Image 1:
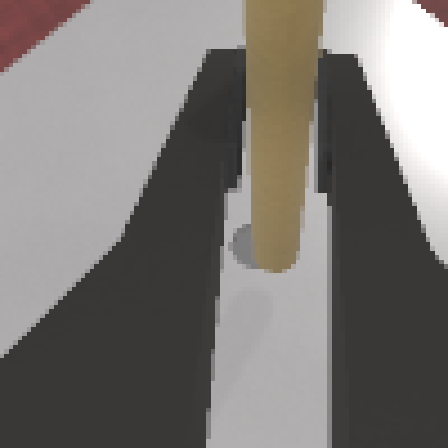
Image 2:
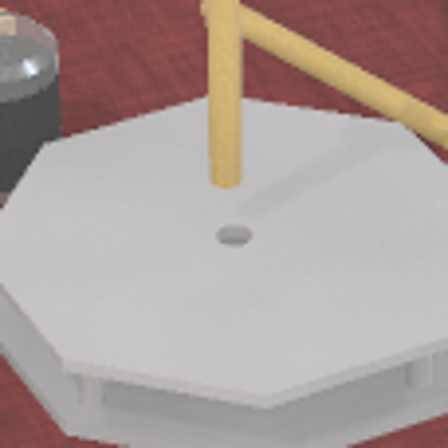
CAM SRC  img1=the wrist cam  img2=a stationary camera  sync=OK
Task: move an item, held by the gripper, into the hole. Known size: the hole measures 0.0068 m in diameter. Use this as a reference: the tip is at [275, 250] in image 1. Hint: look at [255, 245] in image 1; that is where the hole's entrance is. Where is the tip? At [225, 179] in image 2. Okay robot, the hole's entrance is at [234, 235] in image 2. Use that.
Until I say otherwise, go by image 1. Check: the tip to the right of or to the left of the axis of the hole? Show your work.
Tip at [275, 250], hole at [255, 245]
Gap along the axis ≈ 9.8 mm
Pushed straight in, it lands at [274, 270]
Its miss has a component of 19.3 px to the right
Scale that way ≈ 7.24 px/mm
Offset = 19.3 / 7.24 = 2.7 mm
Answer: Right
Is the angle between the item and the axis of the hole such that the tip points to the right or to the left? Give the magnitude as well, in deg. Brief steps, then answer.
Tip at [275, 250]
50 mm back along its center line: [281, 85]
If it were straight, that would be at [281, 85]
The difference has a component of 0.0 px to the left
At about 11.54 px/mm, that's 0.0 / 11.54 = 0.0 mm
Its upper end leans asin(0.0 / 50) = 0° that way
Answer: 0°
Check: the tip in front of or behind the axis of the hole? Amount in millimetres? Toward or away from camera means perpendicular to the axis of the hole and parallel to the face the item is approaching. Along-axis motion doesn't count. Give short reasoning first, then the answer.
Image 1: tip at [275, 250], hole at [255, 245]
Image 2: tip at [225, 179], hole at [234, 235]
Let g be the gap along the axis, d the offset away from image 1's camera, and s the offset to the right in image 1
s ≈ 2.7 mm
In image 1 it looks -0.7 mm out along the axis: 0.29 g + 0.96 d - 0.03 s = -0.7
In image 2 it looks 10.4 mm out along the axis: 0.82 g - 0.55 d + 0.17 s = 10.4
Solving: g = 9.7 mm, d = -3.6 mm
Answer: 3.6 mm in front
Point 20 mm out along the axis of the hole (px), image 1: [254, 198]
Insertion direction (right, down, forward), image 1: [0.00, 0.50, 0.87]
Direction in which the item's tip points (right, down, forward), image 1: [0.00, 0.50, 0.87]
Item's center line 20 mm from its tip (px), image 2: [224, 87]
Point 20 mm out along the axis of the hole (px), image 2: [233, 145]
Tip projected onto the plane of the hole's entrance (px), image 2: [226, 222]
